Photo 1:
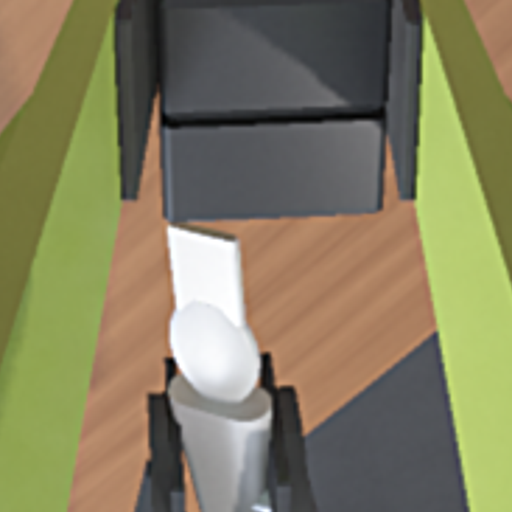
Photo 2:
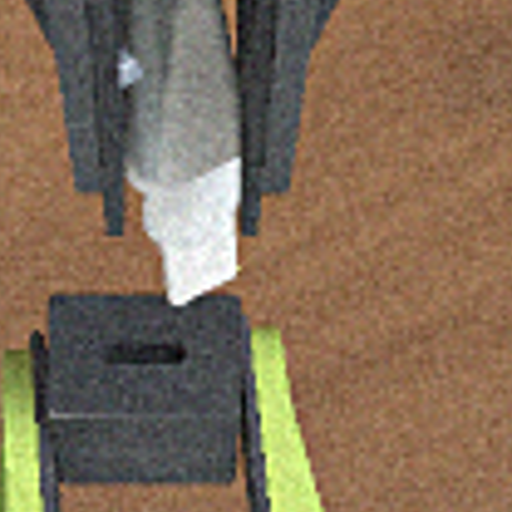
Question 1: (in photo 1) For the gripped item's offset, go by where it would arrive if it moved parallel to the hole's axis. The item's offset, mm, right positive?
-6.6 mm
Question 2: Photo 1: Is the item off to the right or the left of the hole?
It's off to the left.
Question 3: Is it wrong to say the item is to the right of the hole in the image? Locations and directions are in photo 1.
Yes
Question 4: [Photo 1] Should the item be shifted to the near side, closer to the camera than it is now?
Yes
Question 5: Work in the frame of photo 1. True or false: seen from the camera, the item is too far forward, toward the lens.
False
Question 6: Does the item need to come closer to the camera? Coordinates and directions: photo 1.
Yes.
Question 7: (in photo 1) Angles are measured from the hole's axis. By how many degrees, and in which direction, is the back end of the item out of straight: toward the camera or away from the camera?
5°, away from the camera
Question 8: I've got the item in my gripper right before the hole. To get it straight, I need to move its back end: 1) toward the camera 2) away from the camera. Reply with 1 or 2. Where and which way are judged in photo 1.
1
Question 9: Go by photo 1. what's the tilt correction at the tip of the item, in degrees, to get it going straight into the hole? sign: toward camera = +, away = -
-5°
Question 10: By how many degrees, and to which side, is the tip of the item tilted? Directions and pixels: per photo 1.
3° to the left
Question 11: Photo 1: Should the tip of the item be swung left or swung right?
It should be swung right.
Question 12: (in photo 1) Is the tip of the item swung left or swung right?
It's swung left.
